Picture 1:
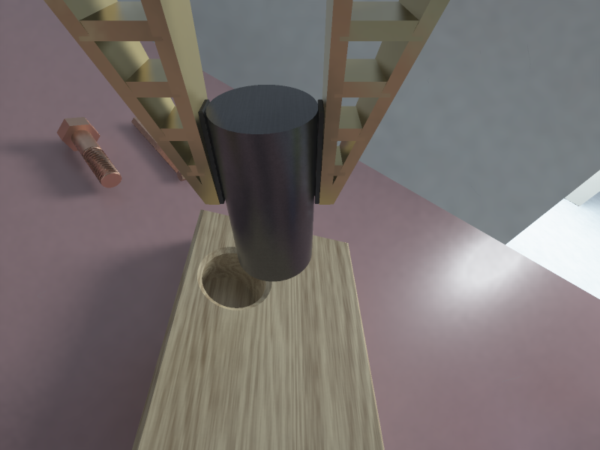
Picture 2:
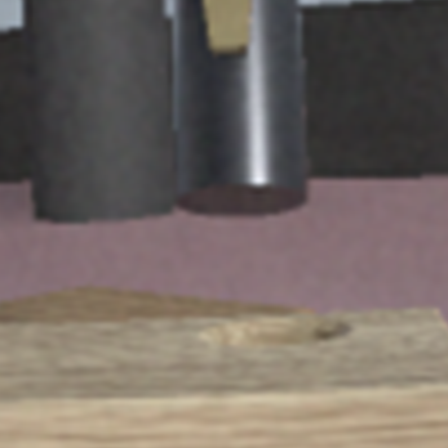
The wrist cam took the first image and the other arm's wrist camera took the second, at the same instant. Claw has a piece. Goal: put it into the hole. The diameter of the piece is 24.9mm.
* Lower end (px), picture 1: (275, 250)
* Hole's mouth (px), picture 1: (236, 276)
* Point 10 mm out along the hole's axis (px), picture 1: (241, 261)
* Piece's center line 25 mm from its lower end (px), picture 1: (270, 193)
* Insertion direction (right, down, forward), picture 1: [-0.34, 0.66, 0.67]
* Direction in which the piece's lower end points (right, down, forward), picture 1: [0.00, 0.71, 0.71]
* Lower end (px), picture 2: (241, 201)
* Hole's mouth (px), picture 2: (276, 331)
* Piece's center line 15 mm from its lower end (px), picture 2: (239, 123)
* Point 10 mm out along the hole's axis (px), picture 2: (274, 279)
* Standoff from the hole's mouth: 26.1 mm
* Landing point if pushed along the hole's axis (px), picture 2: (248, 341)
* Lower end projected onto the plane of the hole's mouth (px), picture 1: (256, 291)
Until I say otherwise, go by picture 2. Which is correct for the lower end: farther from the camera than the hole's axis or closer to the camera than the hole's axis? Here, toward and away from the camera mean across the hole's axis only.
Closer
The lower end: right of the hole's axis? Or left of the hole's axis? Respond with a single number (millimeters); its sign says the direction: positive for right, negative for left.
-5.4
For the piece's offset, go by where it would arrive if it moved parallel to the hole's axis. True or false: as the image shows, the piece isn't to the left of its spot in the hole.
False
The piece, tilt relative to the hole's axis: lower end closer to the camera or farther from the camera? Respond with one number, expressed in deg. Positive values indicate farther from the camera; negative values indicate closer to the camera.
-20
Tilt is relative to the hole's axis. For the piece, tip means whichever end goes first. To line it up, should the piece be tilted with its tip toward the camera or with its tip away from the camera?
Tilt it 20° with its tip away from the camera.
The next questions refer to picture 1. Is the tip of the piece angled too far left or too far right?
Too far right
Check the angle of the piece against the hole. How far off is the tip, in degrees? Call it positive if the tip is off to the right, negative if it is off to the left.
+20°
